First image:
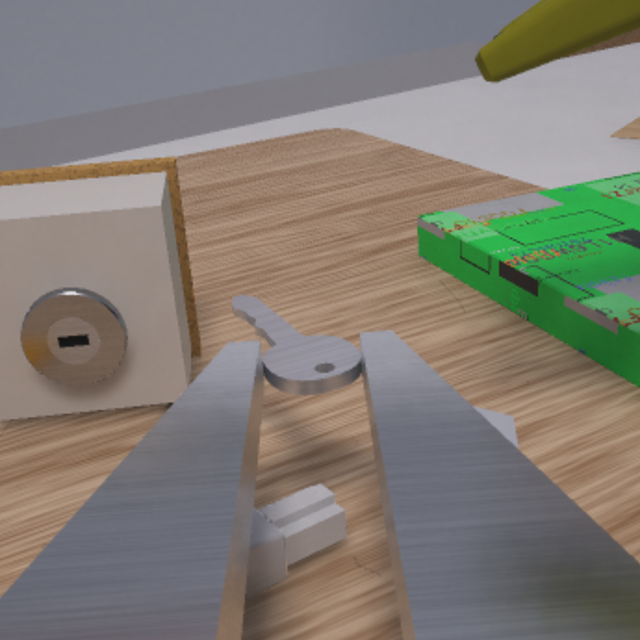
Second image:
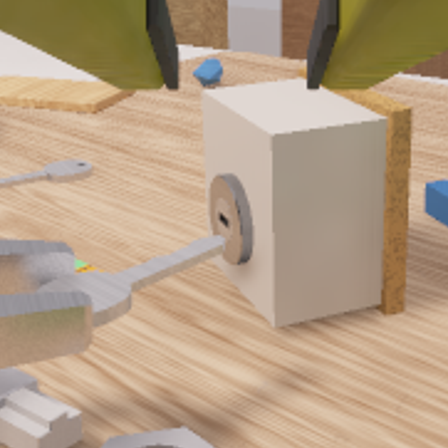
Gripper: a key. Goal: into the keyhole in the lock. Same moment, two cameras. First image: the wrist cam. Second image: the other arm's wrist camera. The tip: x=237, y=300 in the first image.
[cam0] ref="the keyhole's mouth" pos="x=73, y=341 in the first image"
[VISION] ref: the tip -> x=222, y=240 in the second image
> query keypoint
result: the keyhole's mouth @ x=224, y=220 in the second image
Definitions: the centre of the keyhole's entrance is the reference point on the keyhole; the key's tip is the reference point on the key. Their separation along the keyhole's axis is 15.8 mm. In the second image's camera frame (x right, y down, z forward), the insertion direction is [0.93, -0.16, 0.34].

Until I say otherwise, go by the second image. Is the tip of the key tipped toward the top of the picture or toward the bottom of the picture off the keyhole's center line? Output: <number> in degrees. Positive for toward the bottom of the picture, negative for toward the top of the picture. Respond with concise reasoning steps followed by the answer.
Tip at x=222, y=240
30 mm back along its center line: x=114, y=286
If it were straight, that would be at x=91, y=264
The difference has a component of 24.4 px toward the bottom of the picture
At about 4.78 px/mm, that's 24.4 / 4.78 = 5.1 mm
Its tail end leans asin(5.1 / 30) = 10° that way, so its tip points toward the top of the picture
So: -10
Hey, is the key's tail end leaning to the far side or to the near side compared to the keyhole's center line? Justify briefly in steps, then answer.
If it were straight, the key would be seen about 72° from end-on
It's seen about 53° from end-on
Its tail end leans 72 - 53 = 19° to the near side, so its tip points to the far side
So: near side
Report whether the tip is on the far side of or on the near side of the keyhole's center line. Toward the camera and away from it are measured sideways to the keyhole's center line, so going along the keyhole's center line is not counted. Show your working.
The second image: tip at x=222, y=240, keyhole at x=224, y=220
The first image: tip at x=237, y=300, keyhole at x=73, y=341
Let g be the gap along the axis, d the offset away from the second image's camera, and s the offset downward in the second image
s ≈ 5.0 mm
In the second image it looks 1.2 mm out along the axis: 0.95 g + 0.32 d = 1.2
In the first image it looks 31.8 mm across the axis (right is positive): -0.65 d + 0.76 s = 31.8
Solving: g = 15.8 mm, d = -43.1 mm
So: near side
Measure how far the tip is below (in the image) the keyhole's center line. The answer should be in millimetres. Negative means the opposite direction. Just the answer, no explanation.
5.0
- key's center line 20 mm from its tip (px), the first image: x=274, y=331
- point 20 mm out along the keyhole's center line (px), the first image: x=62, y=377
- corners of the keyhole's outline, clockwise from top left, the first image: x=57, y=337, x=87, y=334, x=89, y=344, x=59, y=347
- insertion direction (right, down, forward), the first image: [-0.12, -0.45, 0.89]
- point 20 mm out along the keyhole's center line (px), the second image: x=154, y=232
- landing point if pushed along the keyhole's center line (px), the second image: x=286, y=229
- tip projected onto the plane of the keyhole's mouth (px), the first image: x=236, y=276
